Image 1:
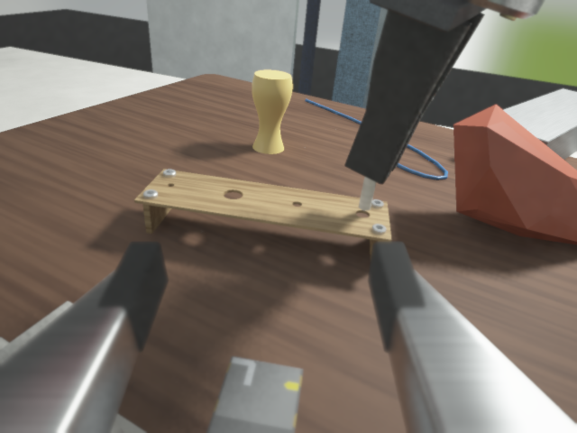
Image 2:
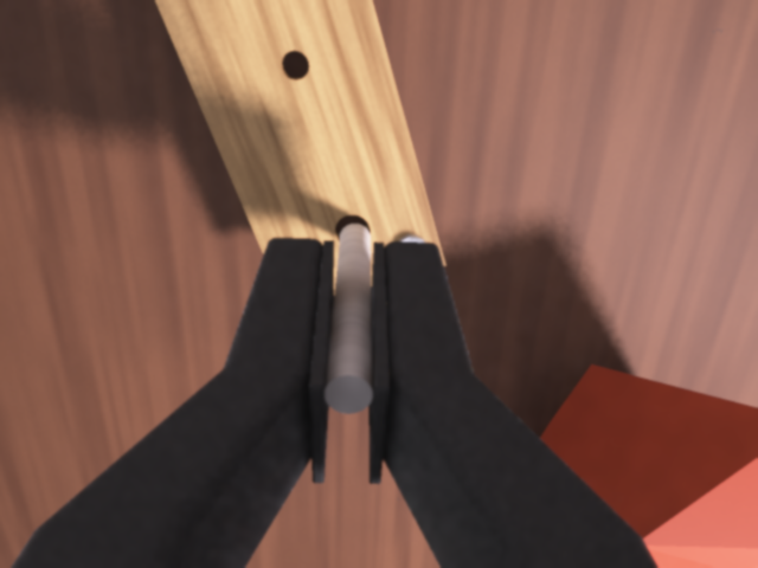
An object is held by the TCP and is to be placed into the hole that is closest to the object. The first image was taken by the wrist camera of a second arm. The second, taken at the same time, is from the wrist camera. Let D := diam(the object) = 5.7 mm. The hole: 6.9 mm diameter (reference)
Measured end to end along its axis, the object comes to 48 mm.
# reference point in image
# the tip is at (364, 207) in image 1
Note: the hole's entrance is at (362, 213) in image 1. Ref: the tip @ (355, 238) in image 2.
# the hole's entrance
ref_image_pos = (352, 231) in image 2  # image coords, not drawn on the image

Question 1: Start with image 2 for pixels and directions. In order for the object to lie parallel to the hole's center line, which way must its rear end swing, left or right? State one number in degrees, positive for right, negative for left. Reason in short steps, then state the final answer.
Tip at (355, 238)
30 mm back along its center line: (351, 318)
If it were straight, that would be at (352, 318)
The difference has a component of 1.2 px left
At about 6.89 px/mm, that's 1.2 / 6.89 = 0.2 mm
Its rear end leans asin(0.2 / 30) = 0° that way
Final answer: 0
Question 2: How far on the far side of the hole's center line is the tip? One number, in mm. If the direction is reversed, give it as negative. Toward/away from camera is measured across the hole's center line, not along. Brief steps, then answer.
Image 2: tip at (355, 238), hole at (352, 231)
Image 1: tip at (364, 207), hole at (362, 213)
Let g be the gap along the axis, d the offset away from image 2's camera, and s the offset to the right in image 2
s ≈ 0.5 mm
In image 2 it looks 1.2 mm out along the axis: 0.38 g + 0.93 d - 0.01 s = 1.2
In image 1 it looks 3.1 mm out along the axis: 0.86 g - 0.11 d + 0.5 s = 3.1
Solving: g = 3.3 mm, d = -0.1 mm
Final answer: -0.1
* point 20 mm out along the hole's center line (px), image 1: (370, 176)
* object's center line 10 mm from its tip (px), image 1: (368, 189)
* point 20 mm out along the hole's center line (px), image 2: (350, 277)
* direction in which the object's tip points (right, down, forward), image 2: [-0.02, -0.45, 0.89]
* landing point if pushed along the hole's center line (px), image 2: (355, 231)
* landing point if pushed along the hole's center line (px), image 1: (363, 213)
